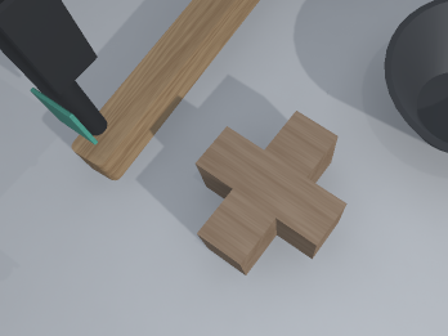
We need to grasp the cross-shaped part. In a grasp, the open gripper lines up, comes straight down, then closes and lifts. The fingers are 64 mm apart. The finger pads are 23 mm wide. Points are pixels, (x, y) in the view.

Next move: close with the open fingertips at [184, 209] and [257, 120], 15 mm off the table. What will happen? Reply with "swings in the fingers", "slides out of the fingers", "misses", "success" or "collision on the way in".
success
